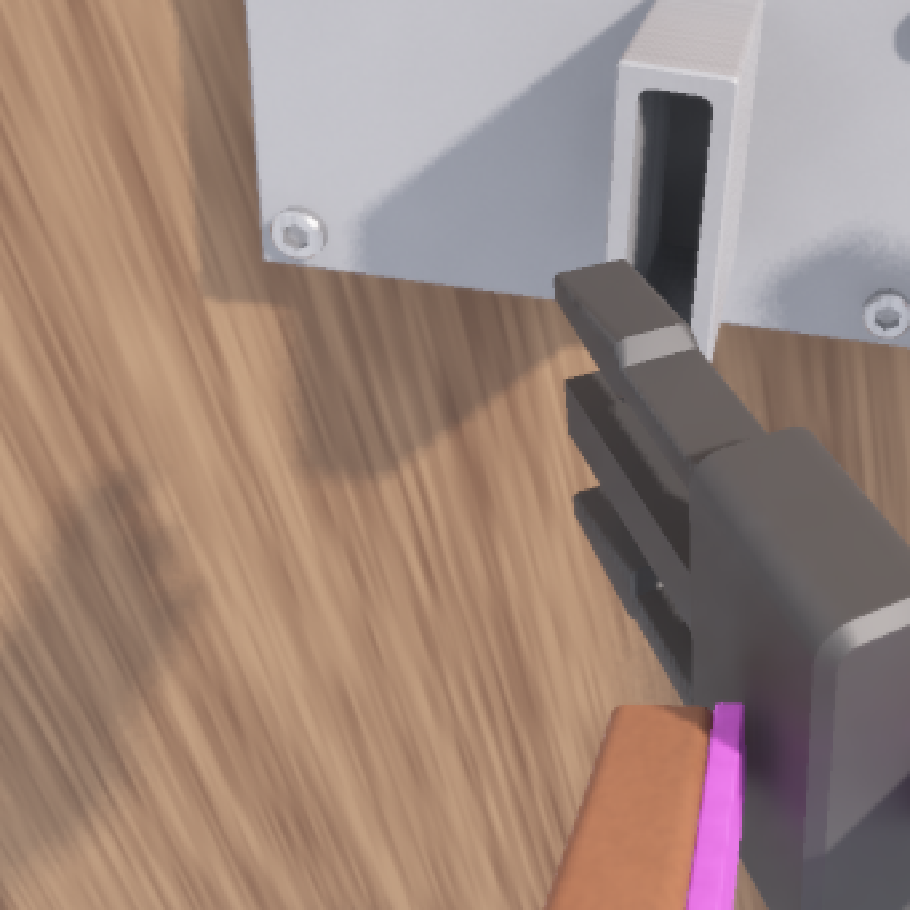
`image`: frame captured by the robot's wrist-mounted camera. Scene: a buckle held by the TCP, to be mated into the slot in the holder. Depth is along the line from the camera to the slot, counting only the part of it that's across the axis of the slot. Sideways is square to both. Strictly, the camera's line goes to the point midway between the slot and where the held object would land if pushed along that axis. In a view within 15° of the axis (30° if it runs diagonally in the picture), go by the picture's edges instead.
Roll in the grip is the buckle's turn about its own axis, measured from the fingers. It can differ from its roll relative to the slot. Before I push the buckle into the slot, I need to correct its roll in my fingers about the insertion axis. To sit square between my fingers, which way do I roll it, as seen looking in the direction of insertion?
Counterclockwise
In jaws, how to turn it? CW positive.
-1.7°
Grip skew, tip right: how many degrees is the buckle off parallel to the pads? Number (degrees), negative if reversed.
-31.0
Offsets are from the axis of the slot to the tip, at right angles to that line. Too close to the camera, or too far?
Too far.
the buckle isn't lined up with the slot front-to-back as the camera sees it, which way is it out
back, away from the camera
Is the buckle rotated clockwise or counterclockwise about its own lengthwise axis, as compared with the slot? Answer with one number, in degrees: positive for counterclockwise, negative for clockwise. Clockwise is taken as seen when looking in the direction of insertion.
6.8
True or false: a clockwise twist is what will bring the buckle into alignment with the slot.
True
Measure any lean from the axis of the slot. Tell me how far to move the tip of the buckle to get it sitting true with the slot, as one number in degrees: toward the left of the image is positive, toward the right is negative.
-31.0°
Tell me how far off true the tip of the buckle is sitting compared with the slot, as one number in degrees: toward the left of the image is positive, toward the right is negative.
31.0°
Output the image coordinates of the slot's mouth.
(663, 234)
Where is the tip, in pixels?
(599, 394)
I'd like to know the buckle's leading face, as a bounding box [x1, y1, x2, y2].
[553, 257, 639, 518]
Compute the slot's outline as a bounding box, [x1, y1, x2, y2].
[618, 86, 714, 366]
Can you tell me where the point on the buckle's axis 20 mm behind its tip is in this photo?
(690, 529)
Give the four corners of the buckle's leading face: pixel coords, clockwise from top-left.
(553, 274), (627, 257), (639, 497), (574, 518)
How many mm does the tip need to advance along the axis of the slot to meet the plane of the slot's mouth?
22.9 mm
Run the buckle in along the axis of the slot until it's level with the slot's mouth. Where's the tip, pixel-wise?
(640, 281)
